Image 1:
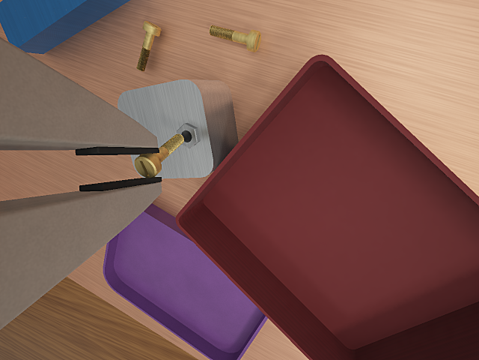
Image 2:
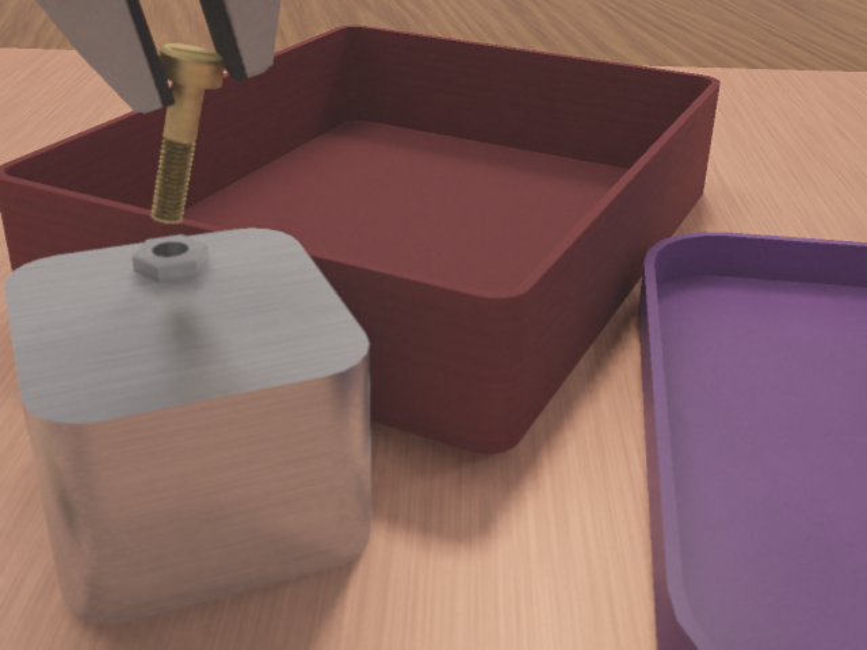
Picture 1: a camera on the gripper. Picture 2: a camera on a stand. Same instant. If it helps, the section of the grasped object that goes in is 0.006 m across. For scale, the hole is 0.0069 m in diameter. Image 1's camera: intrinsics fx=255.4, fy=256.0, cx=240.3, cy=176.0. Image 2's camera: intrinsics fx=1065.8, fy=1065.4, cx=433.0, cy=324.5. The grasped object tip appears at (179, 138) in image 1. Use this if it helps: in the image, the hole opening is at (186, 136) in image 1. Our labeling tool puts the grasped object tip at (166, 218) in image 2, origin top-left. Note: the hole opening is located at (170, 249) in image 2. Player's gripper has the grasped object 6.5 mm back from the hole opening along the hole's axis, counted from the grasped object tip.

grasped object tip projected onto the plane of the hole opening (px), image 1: (186, 136)

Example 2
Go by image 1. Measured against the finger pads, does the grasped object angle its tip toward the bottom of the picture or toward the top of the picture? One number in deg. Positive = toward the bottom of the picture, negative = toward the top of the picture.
-28
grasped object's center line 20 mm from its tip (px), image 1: (158, 156)
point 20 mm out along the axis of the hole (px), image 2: (158, 148)

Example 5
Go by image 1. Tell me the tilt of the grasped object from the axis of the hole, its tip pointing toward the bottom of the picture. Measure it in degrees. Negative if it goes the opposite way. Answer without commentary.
-14

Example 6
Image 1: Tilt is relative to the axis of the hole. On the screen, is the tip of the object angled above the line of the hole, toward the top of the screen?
Yes
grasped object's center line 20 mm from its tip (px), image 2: (183, 114)
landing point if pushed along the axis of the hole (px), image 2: (170, 249)

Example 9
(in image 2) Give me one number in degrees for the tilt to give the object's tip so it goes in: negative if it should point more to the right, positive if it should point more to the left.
-14°
